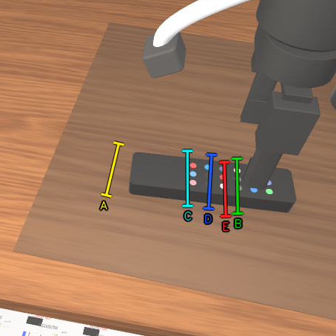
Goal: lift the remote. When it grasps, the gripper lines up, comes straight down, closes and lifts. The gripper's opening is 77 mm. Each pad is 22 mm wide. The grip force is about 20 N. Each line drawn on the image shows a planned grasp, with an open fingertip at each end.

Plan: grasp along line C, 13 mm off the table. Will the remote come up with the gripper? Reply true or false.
true
